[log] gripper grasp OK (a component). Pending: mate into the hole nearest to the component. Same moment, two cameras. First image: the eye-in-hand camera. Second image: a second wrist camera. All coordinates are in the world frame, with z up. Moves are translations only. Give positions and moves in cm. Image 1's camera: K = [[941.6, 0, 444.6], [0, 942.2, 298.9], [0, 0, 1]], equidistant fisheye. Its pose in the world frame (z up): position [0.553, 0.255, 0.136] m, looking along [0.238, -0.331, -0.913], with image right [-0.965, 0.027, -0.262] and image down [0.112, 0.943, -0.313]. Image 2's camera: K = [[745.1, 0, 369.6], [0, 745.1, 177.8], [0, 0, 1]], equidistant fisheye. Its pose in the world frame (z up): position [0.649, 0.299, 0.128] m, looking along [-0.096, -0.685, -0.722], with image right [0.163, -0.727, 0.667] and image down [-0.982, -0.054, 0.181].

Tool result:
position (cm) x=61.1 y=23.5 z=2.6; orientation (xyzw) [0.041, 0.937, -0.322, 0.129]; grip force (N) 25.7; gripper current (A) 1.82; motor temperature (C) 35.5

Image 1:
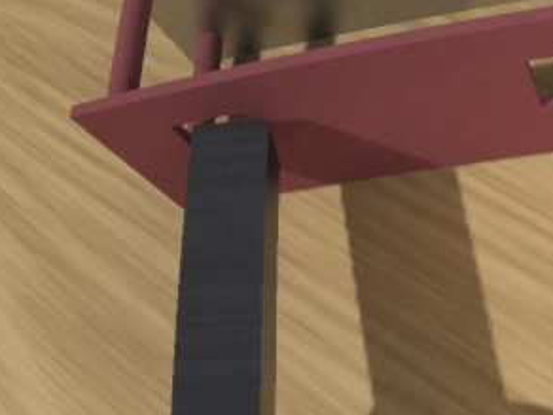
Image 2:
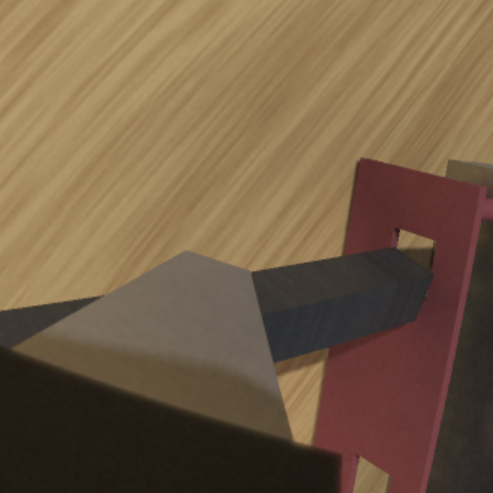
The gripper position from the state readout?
x=61.1 y=23.5 z=2.6
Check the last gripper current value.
1.82 A
